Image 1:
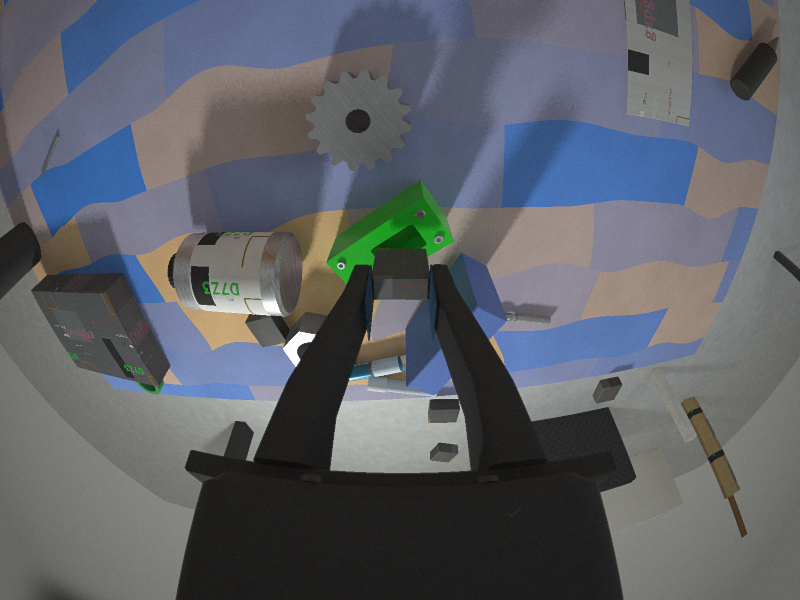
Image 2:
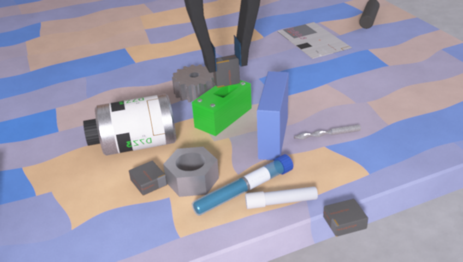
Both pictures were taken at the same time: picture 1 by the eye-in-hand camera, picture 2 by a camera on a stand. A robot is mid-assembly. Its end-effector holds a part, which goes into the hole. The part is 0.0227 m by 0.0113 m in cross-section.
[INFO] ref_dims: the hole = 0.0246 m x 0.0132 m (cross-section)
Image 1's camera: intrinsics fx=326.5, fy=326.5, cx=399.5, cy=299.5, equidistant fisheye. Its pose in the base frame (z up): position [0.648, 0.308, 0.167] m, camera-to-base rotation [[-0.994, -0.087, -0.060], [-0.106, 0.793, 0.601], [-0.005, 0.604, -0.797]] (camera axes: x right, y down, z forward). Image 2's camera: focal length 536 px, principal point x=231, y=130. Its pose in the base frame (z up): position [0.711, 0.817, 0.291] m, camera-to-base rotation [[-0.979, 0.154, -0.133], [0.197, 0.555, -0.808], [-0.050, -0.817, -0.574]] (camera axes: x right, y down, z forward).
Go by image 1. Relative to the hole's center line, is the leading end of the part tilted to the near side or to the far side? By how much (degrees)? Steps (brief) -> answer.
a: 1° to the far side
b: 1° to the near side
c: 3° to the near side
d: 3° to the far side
Leading end at x=401, y=258
20 mm back along its center line: x=400, y=281
If it were straight, that would be at x=400, y=283
The difference has a component of 2.0 px to the near side
At about 2.05 px/mm, that's 2.0 / 2.05 = 1.0 mm
Its rear end leans asin(1.0 / 20) = 3° that way, so its leading end points to the far side
Answer: d
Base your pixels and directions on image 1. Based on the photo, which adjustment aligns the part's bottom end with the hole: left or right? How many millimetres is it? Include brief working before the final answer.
Leading end at x=401, y=258, hole at x=398, y=247
Gap along the axis ≈ 8.2 mm
Pushed straight in, it lands at x=401, y=250
Its miss has a component of 2.6 px right
Scale that way ≈ 2.1 px/mm
Offset = 2.6 / 2.1 = 1.2 mm
Answer: left, 1.2 mm
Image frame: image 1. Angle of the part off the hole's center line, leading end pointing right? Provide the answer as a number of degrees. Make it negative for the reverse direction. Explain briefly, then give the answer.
Leading end at x=401, y=258
20 mm back along its center line: x=400, y=281
If it were straight, that would be at x=400, y=283
The difference has a component of 0.1 px left
At about 2.47 px/mm, that's 0.1 / 2.47 = 0.0 mm
Its rear end leans asin(0.0 / 20) = 0° that way
Answer: 0
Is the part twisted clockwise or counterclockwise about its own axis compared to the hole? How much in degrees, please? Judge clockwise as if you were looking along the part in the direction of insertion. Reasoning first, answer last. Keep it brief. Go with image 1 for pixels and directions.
Across its leading end, its midline runs from x=377, y=258 to x=424, y=258
Matched to the hole, that would run from x=382, y=270 to x=420, y=246
So it's rolled about 35° clockwise
Answer: clockwise, 35°
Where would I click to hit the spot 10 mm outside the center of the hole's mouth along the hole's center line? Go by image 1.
x=398, y=257
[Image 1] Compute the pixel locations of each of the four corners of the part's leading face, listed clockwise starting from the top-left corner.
x=377, y=249, x=424, y=249, x=423, y=268, x=378, y=268
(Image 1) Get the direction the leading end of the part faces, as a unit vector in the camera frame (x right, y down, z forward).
[0.01, -0.56, 0.83]
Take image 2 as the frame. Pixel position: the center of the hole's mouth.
x=225, y=90
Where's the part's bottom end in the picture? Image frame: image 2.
x=227, y=83
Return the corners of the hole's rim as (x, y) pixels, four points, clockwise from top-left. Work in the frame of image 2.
x=212, y=94, x=228, y=83, x=239, y=86, x=223, y=98
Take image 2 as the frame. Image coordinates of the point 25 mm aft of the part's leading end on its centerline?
x=225, y=59
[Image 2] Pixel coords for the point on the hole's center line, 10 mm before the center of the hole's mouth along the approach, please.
x=225, y=81
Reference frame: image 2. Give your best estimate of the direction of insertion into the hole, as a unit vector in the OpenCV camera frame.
[0.05, 0.82, 0.57]
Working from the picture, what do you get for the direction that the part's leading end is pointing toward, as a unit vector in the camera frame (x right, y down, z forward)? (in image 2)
[0.07, 0.84, 0.53]
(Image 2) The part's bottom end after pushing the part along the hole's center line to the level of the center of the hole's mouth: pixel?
x=227, y=90
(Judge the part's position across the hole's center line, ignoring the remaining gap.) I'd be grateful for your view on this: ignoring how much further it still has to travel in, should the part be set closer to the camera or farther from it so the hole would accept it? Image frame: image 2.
farther
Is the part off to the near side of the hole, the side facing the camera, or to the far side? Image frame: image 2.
near
